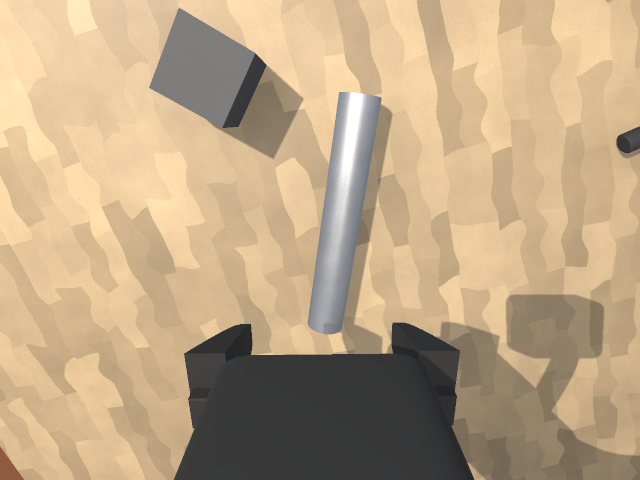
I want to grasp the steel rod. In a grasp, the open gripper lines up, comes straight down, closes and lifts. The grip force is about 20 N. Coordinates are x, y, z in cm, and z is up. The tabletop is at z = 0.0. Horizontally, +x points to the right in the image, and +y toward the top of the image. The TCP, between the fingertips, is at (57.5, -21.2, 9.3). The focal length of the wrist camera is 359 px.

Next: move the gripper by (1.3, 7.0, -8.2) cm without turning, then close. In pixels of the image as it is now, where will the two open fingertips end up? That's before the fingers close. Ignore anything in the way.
(289, 163) and (394, 162)

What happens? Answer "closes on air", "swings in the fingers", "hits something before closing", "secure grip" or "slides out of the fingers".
swings in the fingers

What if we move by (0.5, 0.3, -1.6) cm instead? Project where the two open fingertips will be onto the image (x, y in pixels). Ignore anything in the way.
(265, 311) and (395, 310)

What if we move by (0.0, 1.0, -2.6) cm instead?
(259, 289) and (383, 288)

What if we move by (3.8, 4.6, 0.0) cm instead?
(332, 242) and (485, 240)

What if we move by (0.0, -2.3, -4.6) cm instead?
(267, 325) and (374, 324)
